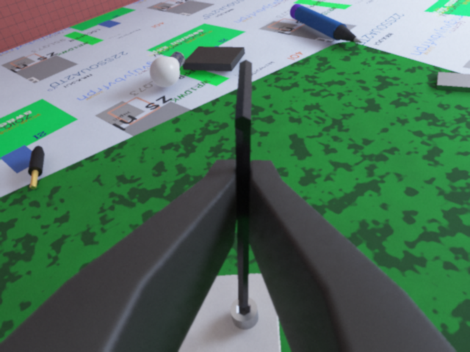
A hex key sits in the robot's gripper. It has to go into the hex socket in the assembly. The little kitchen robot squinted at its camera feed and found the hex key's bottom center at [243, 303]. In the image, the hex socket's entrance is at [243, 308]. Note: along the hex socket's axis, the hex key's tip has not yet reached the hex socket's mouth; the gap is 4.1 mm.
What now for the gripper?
Swing the hex key's rear end 6 degrees left, pivoting on its bottom. Then push it straight in.
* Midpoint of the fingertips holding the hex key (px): [243, 190]
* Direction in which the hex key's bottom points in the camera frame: [0.02, 0.76, 0.65]
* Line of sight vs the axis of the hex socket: 31 degrees
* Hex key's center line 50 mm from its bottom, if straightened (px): [225, 213]
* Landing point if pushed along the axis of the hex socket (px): [244, 309]
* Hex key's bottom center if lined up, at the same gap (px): [242, 303]
